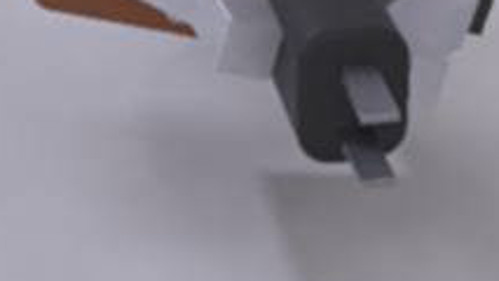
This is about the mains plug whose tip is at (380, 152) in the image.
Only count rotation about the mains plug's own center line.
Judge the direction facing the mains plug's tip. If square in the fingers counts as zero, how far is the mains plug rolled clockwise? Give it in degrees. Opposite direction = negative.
-16
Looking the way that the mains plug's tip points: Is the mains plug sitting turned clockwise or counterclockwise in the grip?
Clockwise
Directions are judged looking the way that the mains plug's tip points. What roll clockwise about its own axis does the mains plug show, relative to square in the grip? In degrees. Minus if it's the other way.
+16
